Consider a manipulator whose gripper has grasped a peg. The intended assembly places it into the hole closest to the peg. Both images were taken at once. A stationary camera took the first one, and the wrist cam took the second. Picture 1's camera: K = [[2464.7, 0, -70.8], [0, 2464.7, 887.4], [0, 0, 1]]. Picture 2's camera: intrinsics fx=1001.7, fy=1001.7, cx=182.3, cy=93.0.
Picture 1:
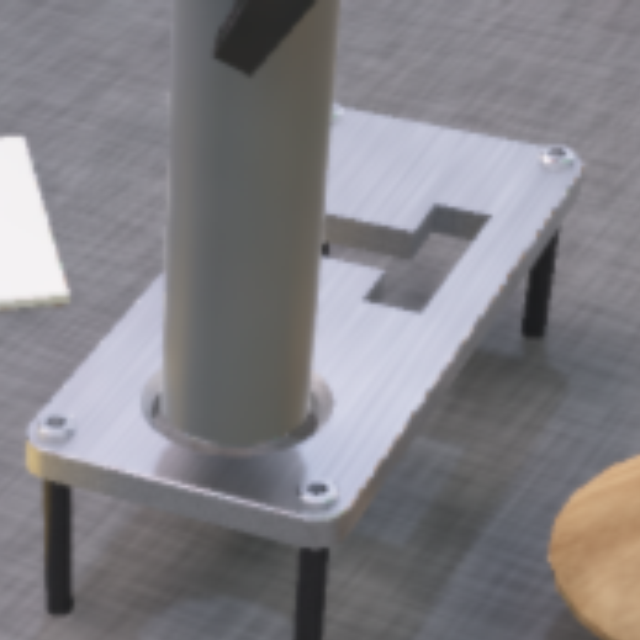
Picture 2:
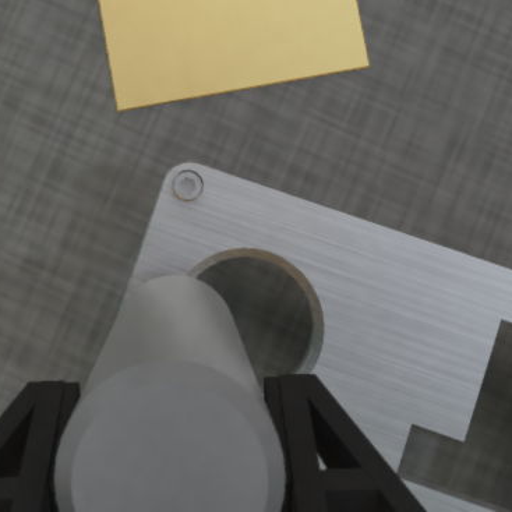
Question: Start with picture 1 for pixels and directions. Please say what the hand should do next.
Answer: Move the peg 15 mm away from the viewer. Then push it straight in.
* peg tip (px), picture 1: [234, 413]
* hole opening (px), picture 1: [236, 401]
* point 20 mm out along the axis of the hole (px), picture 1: [240, 299]
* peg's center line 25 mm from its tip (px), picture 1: [241, 278]
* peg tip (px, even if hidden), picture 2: [174, 335]
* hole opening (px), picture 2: [245, 327]
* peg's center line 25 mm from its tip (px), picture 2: [174, 356]
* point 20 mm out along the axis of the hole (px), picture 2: [249, 341]
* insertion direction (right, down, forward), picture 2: [0.02, 0.09, 1.00]
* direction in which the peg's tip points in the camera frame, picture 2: [0.00, 0.09, 1.00]
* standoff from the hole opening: 7 mm
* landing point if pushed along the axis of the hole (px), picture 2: [175, 330]
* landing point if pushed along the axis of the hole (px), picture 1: [233, 450]
